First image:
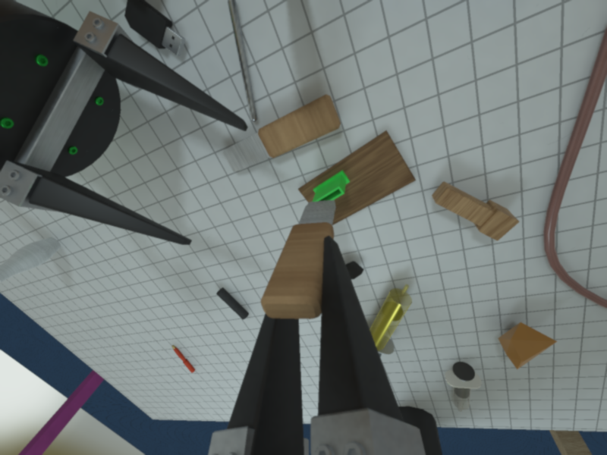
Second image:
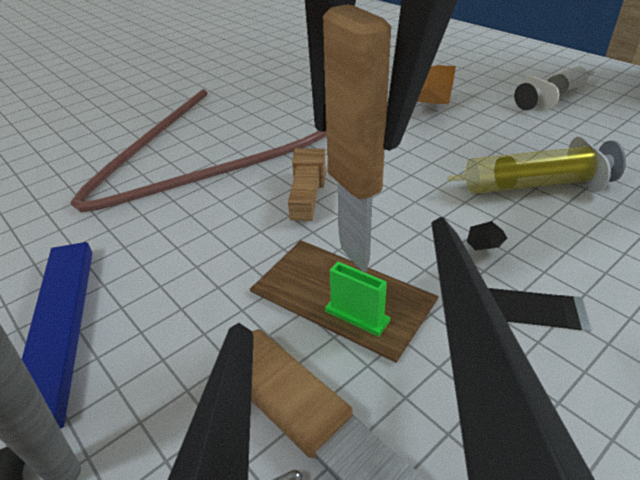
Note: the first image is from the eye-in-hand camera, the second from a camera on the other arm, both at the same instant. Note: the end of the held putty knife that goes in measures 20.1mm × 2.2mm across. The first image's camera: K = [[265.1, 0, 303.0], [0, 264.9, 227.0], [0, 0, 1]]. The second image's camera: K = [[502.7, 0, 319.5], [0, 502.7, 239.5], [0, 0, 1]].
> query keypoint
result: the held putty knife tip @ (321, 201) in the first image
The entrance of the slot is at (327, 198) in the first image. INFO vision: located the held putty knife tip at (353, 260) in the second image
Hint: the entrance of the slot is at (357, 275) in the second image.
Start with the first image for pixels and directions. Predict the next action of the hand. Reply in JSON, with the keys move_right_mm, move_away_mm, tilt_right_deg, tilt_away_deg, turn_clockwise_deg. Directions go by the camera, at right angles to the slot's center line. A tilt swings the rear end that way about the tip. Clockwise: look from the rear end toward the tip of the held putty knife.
{"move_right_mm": 3.3, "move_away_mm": 2.5, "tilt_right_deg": 0, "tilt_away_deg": 0, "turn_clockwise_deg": -27}
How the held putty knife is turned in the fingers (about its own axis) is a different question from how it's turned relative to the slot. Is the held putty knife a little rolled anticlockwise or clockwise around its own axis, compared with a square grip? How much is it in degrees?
27° clockwise
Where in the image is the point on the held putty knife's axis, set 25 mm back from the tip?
(316, 219)
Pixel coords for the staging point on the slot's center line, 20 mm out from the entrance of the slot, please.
(324, 211)
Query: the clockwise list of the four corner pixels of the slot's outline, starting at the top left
(314, 203), (338, 188), (341, 192), (317, 207)
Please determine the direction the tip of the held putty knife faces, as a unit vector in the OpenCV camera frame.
[0.19, -0.52, 0.83]
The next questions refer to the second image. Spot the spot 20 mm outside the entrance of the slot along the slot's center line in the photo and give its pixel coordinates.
(358, 240)
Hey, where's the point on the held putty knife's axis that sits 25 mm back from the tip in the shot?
(354, 211)
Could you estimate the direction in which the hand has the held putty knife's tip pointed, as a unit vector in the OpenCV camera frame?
[0.03, 0.77, 0.64]
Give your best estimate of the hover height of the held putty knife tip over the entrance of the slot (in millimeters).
12.4
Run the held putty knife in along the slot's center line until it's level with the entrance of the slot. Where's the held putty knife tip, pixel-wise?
(353, 281)
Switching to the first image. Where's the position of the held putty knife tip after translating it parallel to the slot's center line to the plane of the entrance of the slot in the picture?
(324, 194)
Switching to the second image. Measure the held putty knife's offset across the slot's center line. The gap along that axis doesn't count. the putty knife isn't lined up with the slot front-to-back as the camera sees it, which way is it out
forward, toward the camera
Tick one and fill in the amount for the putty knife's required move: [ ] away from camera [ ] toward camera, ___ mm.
Away from camera, 3.6 mm
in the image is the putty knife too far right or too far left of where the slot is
too far left
